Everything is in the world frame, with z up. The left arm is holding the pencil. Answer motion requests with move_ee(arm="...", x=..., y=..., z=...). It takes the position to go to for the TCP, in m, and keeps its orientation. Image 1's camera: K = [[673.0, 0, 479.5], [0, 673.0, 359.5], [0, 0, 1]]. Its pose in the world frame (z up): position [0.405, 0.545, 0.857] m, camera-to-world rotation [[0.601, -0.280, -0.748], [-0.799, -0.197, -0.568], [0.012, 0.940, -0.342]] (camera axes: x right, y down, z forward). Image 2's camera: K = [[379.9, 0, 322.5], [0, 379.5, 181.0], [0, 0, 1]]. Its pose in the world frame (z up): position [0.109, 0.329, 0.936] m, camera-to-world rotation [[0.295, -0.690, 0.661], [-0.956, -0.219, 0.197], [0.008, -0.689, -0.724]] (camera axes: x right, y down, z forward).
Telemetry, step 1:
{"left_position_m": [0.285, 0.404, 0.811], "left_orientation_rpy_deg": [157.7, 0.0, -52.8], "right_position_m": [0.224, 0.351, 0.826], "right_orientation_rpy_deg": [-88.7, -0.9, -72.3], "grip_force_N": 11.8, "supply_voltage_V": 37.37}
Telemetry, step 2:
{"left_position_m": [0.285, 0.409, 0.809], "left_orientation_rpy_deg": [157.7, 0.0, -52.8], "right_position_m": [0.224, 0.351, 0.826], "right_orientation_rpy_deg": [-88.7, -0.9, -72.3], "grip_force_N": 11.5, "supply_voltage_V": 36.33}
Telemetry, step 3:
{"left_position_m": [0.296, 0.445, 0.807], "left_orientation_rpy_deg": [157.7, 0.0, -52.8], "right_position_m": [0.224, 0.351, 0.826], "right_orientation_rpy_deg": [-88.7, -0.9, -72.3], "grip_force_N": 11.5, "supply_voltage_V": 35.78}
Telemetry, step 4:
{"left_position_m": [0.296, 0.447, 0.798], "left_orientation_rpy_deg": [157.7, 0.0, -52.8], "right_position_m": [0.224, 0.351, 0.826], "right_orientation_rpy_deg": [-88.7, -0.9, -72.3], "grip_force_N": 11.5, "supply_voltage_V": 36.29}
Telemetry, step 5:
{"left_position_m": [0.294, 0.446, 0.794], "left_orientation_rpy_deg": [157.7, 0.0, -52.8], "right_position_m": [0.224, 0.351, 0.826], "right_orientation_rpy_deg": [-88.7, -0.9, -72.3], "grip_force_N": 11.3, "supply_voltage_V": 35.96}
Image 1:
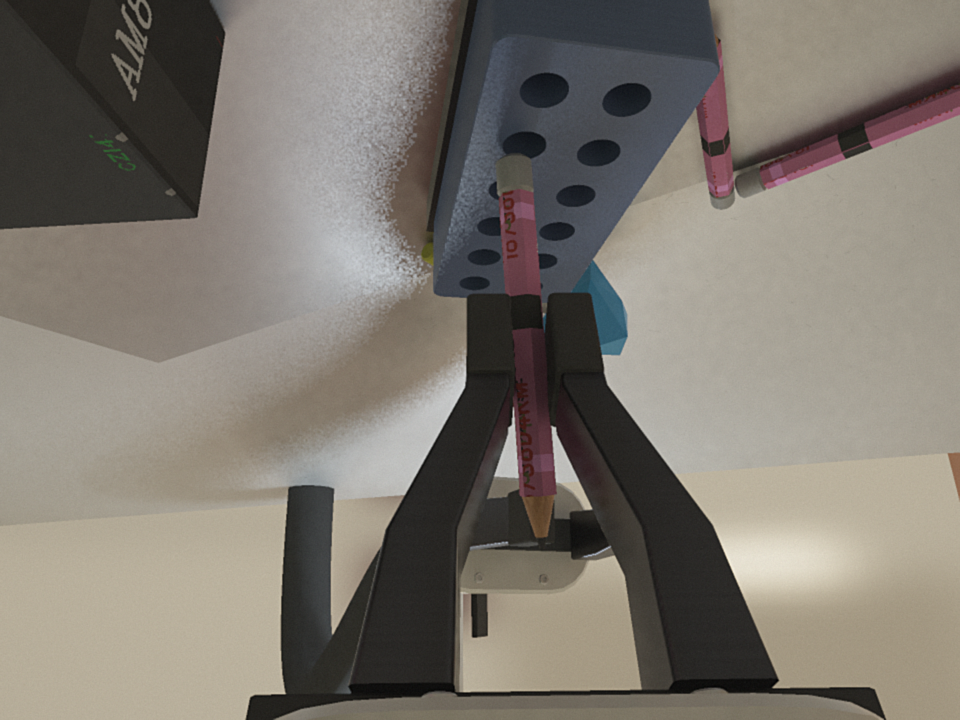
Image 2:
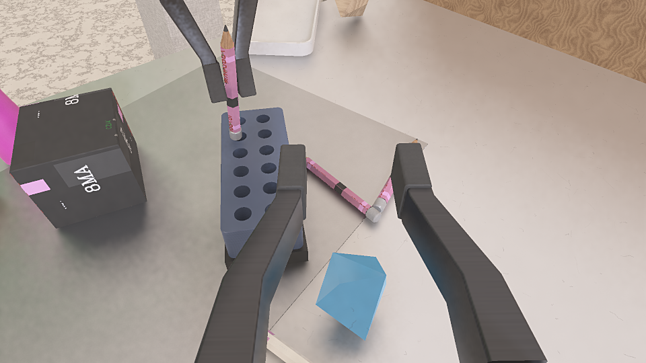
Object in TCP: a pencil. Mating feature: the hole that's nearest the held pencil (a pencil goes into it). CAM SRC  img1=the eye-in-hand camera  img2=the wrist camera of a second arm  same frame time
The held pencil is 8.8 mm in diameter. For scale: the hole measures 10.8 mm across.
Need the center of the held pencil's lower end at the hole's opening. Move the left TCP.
move_ee(arm="left", x=0.297, y=0.445, z=0.792)
